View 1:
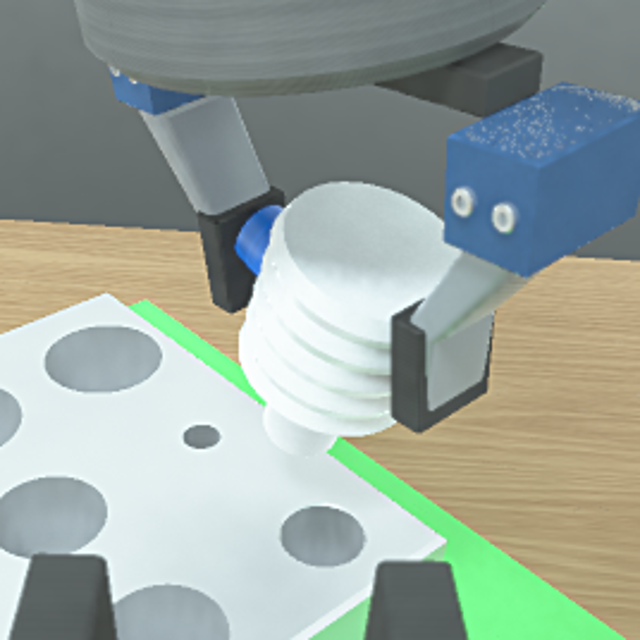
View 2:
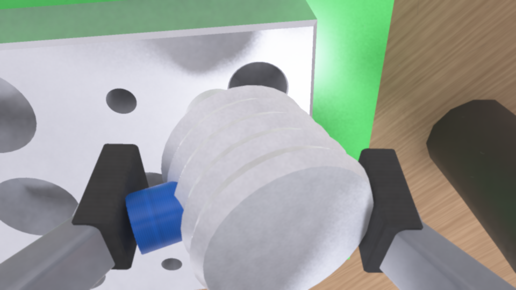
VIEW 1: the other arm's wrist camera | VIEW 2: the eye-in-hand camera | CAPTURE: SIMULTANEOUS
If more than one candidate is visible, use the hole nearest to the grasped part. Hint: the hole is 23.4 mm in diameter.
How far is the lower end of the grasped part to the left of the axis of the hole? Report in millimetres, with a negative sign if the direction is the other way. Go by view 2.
+17
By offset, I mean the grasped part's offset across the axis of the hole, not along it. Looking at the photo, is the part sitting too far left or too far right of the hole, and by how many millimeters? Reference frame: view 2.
Too far left, 17 mm
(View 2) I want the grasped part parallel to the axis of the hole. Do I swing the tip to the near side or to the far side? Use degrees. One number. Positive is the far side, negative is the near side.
-2
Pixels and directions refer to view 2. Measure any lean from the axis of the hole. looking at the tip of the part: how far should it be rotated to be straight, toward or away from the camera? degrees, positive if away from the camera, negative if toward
-2°
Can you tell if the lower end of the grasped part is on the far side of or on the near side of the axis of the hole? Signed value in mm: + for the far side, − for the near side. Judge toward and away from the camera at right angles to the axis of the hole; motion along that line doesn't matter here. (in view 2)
-5
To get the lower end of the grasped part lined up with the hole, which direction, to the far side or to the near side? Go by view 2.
far side
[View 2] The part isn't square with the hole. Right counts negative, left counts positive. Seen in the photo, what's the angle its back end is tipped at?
-18°
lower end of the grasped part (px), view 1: (299, 426)
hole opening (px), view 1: (322, 533)
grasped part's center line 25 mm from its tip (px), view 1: (328, 363)
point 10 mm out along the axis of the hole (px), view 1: (325, 507)
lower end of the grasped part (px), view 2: (213, 115)
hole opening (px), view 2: (258, 89)
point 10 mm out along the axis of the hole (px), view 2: (260, 103)
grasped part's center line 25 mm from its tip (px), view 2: (239, 155)
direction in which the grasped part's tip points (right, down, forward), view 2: [-0.38, -0.53, 0.76]
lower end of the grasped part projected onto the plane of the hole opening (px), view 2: (213, 81)
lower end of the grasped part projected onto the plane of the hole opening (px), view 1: (295, 492)
